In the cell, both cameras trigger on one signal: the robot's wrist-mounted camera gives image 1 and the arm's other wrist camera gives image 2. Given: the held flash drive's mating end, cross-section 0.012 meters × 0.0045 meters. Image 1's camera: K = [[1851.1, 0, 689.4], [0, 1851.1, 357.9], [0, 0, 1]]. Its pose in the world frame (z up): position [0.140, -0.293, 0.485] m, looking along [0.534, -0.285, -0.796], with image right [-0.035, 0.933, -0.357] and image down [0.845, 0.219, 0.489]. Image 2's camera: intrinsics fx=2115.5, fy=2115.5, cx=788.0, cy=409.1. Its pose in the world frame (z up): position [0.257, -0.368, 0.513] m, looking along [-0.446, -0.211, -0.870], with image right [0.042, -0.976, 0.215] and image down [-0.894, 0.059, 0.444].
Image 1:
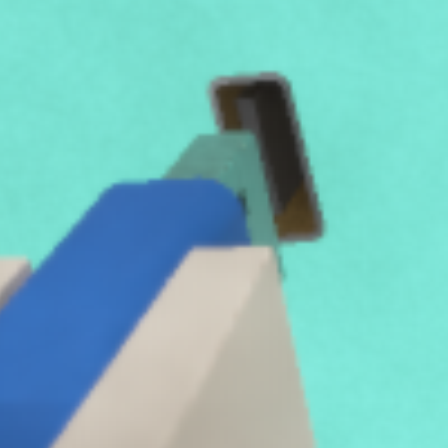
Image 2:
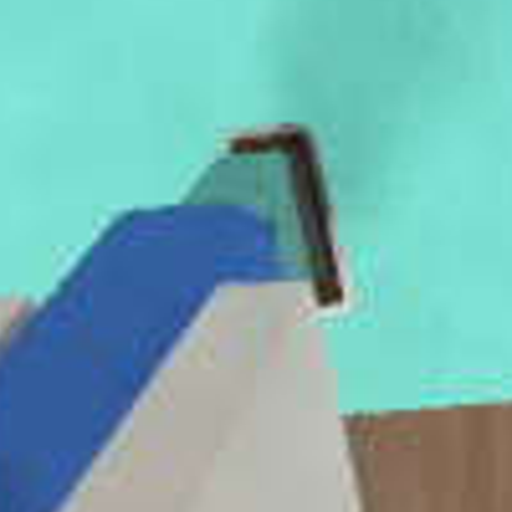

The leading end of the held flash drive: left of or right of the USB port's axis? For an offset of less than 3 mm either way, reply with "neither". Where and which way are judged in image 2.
neither
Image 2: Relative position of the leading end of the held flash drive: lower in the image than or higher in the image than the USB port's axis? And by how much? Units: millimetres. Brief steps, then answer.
Leading end at (269, 238), USB port at (288, 222)
Gap along the axis ≈ 5.5 mm
Pushed straight in, it lands at (293, 203)
Its miss has a component of 19.1 px up in the image
Scale that way ≈ 13.8 px/mm
Offset = 19.1 / 13.8 = 1.4 mm
Answer: 1.4 mm higher
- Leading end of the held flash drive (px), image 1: (242, 207)
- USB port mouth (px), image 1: (267, 160)
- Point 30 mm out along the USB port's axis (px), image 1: (134, 351)
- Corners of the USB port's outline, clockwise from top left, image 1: (213, 85), (280, 78), (319, 233), (254, 238)
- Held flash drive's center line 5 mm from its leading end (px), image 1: (221, 236)
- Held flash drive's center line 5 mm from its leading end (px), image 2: (247, 271)
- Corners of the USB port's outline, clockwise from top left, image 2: (227, 138), (303, 130), (347, 304), (274, 310)
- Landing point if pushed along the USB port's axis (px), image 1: (263, 177)
